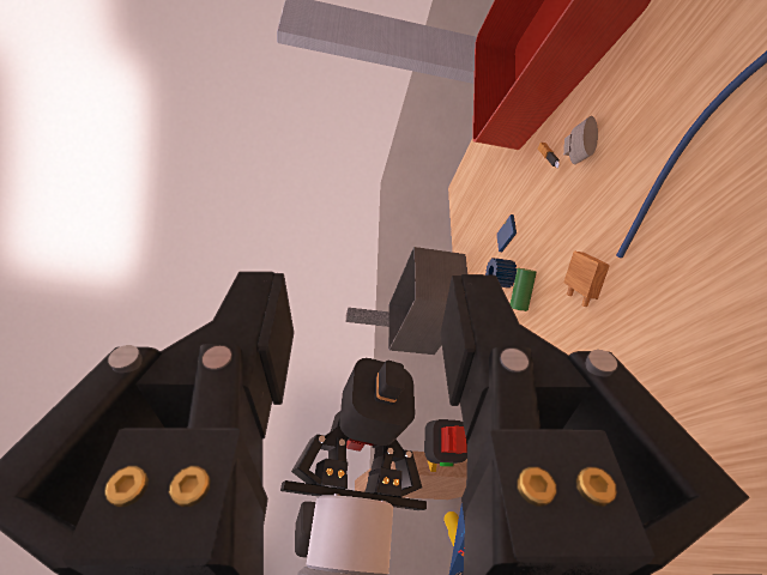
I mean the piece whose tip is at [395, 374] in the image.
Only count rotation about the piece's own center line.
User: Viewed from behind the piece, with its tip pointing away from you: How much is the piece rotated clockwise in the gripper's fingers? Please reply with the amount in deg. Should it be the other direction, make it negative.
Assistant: -2
